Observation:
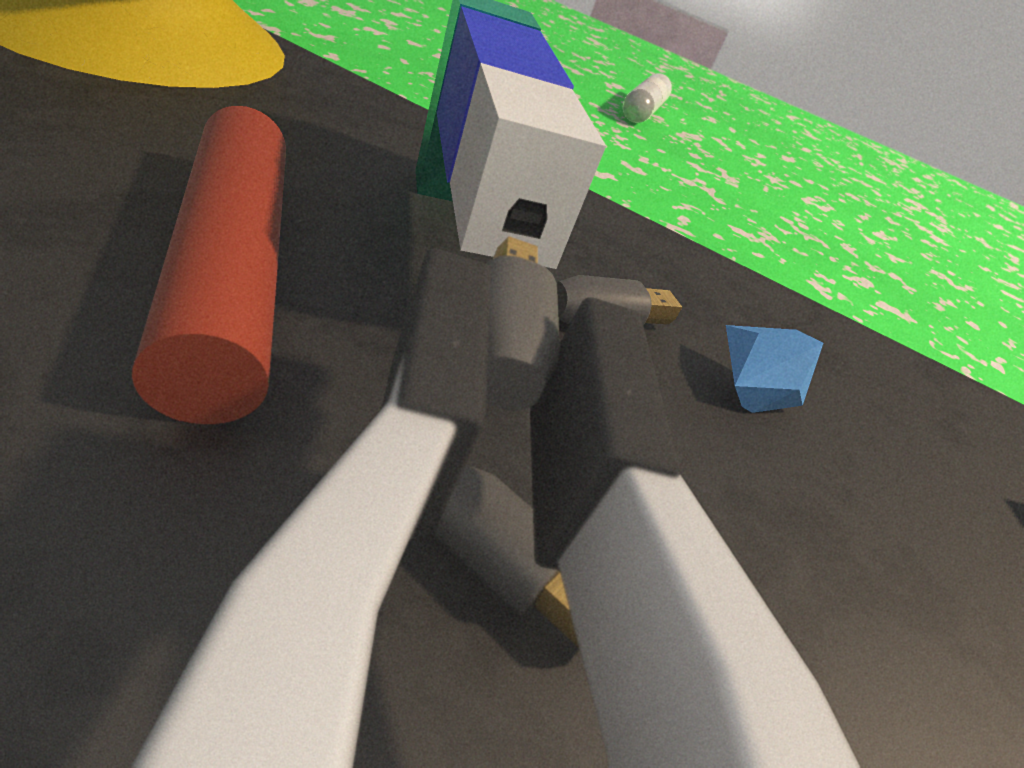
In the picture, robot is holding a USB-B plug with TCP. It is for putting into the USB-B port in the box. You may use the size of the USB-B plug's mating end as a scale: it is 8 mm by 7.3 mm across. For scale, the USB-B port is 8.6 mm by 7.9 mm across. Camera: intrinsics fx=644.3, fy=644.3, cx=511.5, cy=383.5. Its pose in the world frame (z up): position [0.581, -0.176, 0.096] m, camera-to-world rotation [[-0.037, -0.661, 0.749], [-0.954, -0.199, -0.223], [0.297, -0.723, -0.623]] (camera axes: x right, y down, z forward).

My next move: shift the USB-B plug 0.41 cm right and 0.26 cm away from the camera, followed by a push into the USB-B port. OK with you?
No. Swing the USB-B plug's tail end 8 degrees right and 7 degrees away from the camera, pivoting on its tip. Roll it 3 degrees counterclockwise, as seen from its tail end. Then make that move, and guide it straight in.
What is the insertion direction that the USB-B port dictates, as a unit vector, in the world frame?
[0.99, 0.11, 0.00]
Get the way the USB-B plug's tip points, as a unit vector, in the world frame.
[1.00, -0.08, -0.02]
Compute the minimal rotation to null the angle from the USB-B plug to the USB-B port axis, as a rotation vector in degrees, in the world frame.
[0, -1, 11]
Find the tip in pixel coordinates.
(516, 257)
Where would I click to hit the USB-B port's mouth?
(526, 218)
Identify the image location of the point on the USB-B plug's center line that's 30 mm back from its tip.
(511, 353)
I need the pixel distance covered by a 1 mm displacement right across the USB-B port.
4.9
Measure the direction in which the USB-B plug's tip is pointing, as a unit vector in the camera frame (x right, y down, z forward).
[0.03, -0.63, 0.78]
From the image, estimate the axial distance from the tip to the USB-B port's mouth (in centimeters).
1.65 cm
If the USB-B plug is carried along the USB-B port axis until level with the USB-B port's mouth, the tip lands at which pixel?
(504, 213)
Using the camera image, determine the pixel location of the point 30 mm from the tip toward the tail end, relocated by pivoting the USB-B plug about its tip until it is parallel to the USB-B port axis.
(545, 364)
